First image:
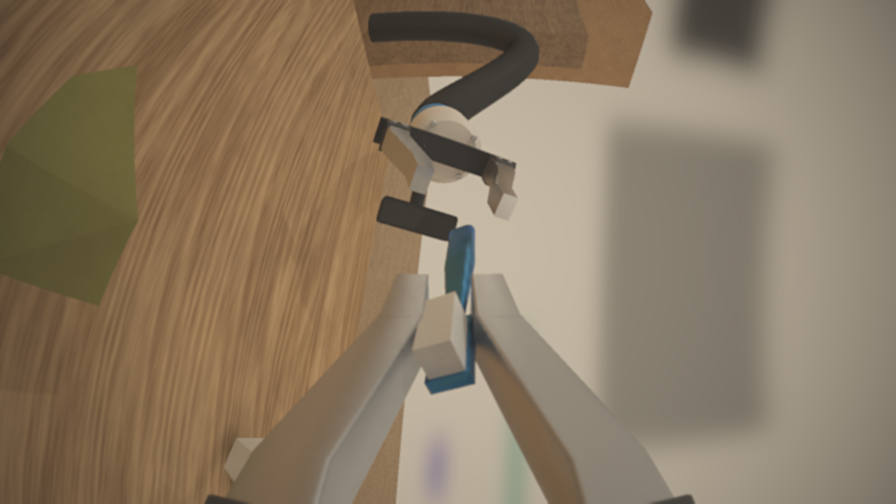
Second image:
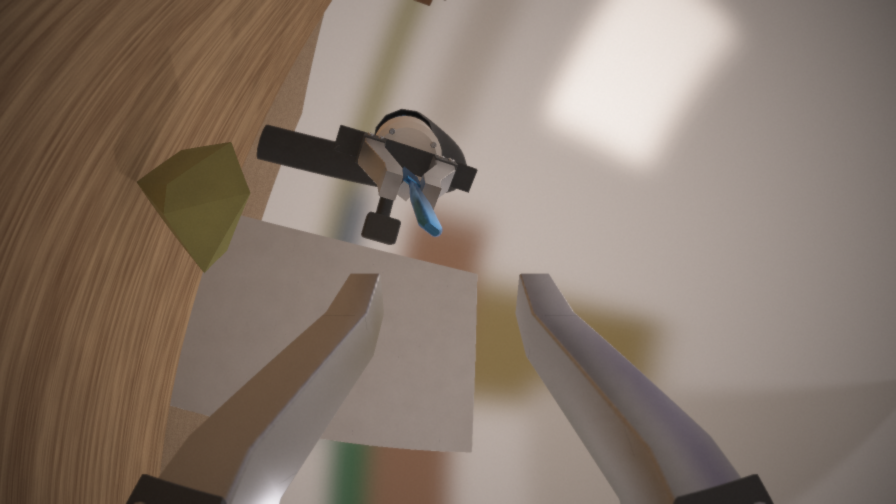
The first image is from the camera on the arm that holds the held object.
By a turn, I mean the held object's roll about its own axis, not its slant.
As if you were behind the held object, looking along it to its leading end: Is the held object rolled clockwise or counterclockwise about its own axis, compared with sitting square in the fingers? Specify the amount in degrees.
22° counterclockwise
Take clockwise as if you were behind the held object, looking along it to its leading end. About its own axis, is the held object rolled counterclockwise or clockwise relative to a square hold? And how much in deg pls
22° counterclockwise
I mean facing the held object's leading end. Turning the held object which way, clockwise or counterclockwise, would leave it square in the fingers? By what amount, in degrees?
22° counterclockwise
